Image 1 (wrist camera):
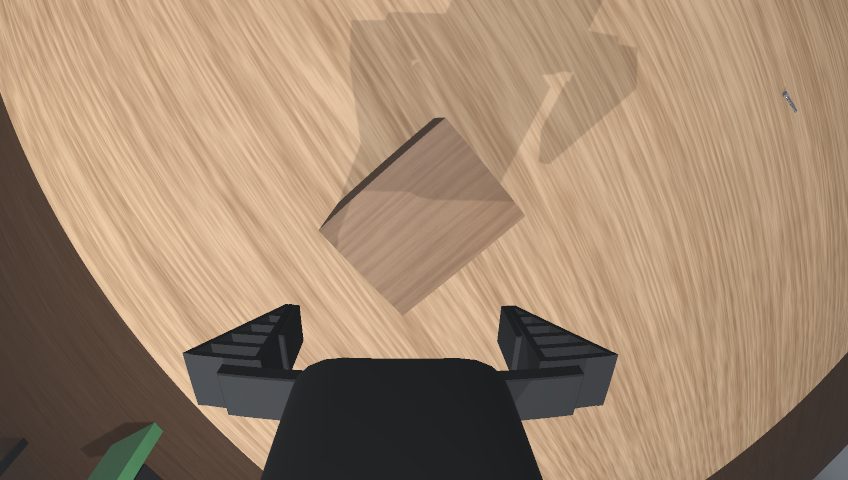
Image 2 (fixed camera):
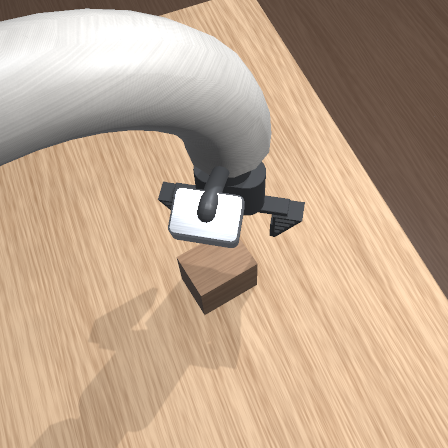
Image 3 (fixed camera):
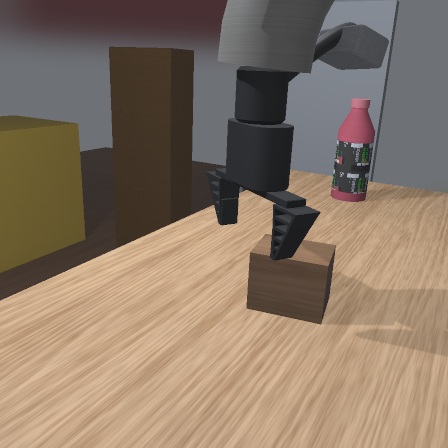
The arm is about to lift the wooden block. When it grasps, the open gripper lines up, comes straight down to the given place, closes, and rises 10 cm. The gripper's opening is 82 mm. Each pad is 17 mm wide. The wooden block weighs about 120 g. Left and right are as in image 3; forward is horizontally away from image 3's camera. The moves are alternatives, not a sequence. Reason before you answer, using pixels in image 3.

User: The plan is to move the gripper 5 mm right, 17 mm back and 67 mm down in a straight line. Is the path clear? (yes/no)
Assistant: Path of the gripper's tip: (252, 239) to (253, 317)
Height above the table: 67 mm to 0 mm
After 59 mm, the body of the gripper hits the wooden block at (249, 252).
Answer: no

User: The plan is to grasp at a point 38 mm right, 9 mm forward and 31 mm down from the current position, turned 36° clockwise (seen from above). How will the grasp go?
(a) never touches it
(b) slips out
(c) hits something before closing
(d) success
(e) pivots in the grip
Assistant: Open fingertips: (290, 289) and (291, 252)
Their height above the table: 36 mm
Way in: clear.
The fingers overlap it by 20 mm from their tips.
Width at the pads: 55 mm
Once gripped, the pads press on it about 10° from head-on.
Weight: about 120 g
Center of mass: (291, 276), 1 mm horizontally from the middle of where it's gripped
The pads can hold that.
Answer: d

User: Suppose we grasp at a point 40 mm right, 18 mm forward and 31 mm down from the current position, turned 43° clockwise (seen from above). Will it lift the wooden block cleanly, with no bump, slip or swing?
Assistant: Open fingertips: (285, 283) and (297, 249)
Their height above the table: 36 mm
Way in: clear.
The fingers overlap it by 19 mm from their tips.
Width at the pads: 52 mm
Once gripped, the pads press on it head-on.
Weight: about 120 g
Center of mass: (291, 276), 1 mm horizontally from the middle of where it's gripped
The pads can hold that.
Answer: Yes.

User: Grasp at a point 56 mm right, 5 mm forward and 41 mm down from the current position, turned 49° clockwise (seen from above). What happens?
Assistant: Open fingertips: (301, 300) and (318, 264)
Their height above the table: 27 mm
Way in: clear.
The fingers overlap it by 29 mm from their tips.
Width at the pads: 51 mm
Once gripped, the pads press on it head-on.
Weight: about 120 g
Center of mass: (291, 276), 18 mm horizontally from the middle of where it's gripped
The pads can hold that.
Answer: It's held firmly, and lifts cleanly.

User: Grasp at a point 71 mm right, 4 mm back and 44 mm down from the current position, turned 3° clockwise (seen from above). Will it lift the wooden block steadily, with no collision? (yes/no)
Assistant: Open fingertips: (302, 270) and (359, 310)
Their height above the table: 24 mm
Way in: a finger hits the wooden block at (297, 240).
Answer: no

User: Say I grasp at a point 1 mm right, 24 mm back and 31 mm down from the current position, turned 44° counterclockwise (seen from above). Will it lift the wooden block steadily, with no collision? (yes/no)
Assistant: Open fingertips: (207, 275) and (301, 292)
Their height above the table: 36 mm
Way in: clear.
Between the pads: nothing. They close 10 mm to the side of it.
Answer: no

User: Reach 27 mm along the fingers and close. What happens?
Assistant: Open fingertips: (228, 251) and (276, 286)
Their height above the table: 40 mm
Way in: clear.
The fingers overlap it by 15 mm from their tips.
They meet a corner or a slope.
That's too steep for friction to hold.
Answer: It slips out as the fingers close.

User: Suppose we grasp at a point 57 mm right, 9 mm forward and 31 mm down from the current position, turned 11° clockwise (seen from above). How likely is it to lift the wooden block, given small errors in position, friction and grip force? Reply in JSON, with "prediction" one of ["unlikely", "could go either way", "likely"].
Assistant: Open fingertips: (292, 252) and (334, 290)
Their height above the table: 36 mm
Way in: clear.
The fingers overlap it by 19 mm from their tips.
Width at the pads: 67 mm
Once gripped, the pads press on it about 15° from head-on.
Weight: about 120 g
Center of mass: (291, 276), 18 mm horizontally from the middle of where it's gripped
The pads can hold that.
Answer: {"prediction": "likely"}
